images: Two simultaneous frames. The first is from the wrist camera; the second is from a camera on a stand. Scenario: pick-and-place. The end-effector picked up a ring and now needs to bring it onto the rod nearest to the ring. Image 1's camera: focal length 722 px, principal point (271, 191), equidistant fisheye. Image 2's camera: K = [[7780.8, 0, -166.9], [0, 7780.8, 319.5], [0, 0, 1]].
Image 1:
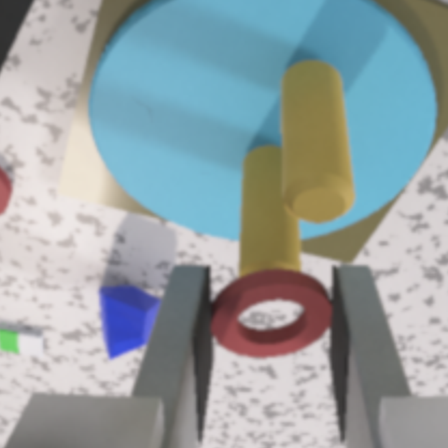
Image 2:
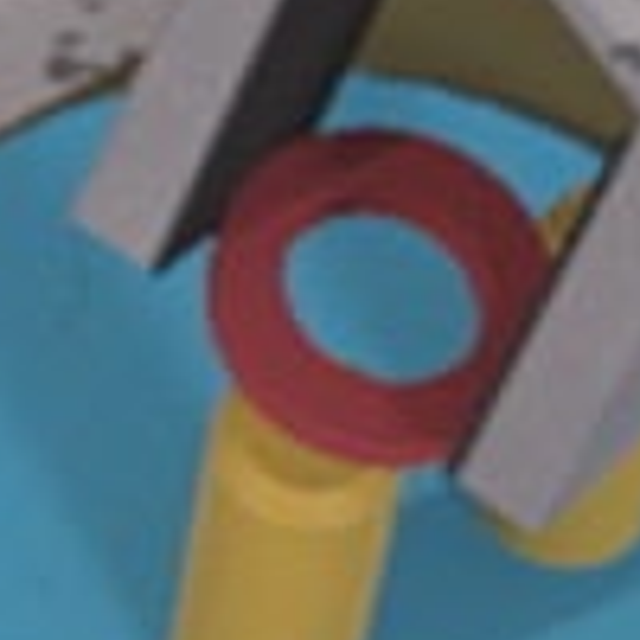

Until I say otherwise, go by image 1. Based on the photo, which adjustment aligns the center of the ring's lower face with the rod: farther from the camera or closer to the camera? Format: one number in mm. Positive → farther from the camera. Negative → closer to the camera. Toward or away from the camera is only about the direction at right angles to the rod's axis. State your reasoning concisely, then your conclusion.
Image 1: leading end at (269, 307), rod at (269, 287)
Image 2: leading end at (374, 310), rod at (312, 428)
Let g be the gap along the axis, d the offset away from image 1's camera, and s the offset to the right in image 1
s ≈ 0.0 mm
In image 1 it looks 4.2 mm out along the axis: 0.81 g + 0.59 d = 4.2
In image 2 it looks 9.2 mm out along the axis: 0.46 g - 0.8 d - 0.38 s = 9.2
Solving: g = 9.6 mm, d = -6.0 mm
Final answer: 6.0

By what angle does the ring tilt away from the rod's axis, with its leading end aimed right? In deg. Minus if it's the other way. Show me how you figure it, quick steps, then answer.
Leading end at (269, 307)
10 mm back along its center line: (276, 345)
If it were straight, that would be at (269, 347)
The difference has a component of 6.5 px right
At about 4.97 px/mm, that's 6.5 / 4.97 = 1.3 mm
Its tail end leans asin(1.3 / 10) = 7° that way, so its leading end points left
Final answer: -7

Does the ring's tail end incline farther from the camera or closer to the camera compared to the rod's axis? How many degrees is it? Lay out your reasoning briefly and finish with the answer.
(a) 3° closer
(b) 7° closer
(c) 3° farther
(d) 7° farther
Leading end at (269, 307)
10 mm back along its center line: (276, 345)
If it were straight, that would be at (269, 347)
The difference has a component of 1.3 px closer to the camera
At about 2.59 px/mm, that's 1.3 / 2.59 = 0.5 mm
Its tail end leans asin(0.5 / 10) = 3° that way, so its leading end points farther from the camera
Final answer: a

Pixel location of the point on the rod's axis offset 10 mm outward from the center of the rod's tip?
(269, 324)

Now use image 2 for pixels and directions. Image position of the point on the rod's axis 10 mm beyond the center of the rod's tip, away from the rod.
(326, 365)

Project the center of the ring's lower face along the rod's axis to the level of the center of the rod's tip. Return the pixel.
(360, 371)

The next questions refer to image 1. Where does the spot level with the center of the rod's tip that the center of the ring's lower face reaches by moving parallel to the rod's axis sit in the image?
(269, 270)

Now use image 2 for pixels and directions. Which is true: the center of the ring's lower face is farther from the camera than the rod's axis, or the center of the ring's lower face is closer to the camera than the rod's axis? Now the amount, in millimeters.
Farther, 5.4 mm

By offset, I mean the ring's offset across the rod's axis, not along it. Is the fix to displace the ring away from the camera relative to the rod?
No
